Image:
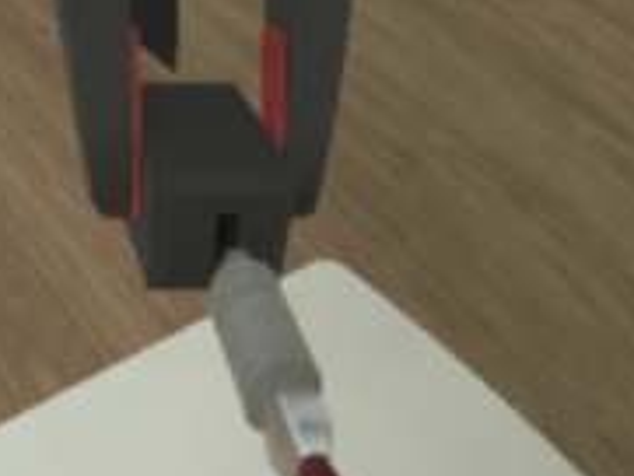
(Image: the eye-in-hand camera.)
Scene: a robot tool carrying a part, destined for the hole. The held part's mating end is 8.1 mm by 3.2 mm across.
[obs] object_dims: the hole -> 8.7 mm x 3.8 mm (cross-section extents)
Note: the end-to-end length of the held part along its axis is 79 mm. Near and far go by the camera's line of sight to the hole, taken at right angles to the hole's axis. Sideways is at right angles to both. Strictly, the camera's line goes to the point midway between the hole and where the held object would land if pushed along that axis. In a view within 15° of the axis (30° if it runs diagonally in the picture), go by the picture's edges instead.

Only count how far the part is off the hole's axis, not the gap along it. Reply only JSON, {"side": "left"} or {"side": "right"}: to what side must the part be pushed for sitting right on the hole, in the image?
{"side": "right"}

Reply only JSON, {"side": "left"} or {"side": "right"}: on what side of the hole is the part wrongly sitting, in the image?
{"side": "left"}

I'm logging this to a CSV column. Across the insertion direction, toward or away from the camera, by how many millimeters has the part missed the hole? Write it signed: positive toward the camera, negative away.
-3.3

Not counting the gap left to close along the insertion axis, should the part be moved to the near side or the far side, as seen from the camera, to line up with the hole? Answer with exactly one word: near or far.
near

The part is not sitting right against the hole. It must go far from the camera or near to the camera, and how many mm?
Near to the camera, by 3.3 mm.
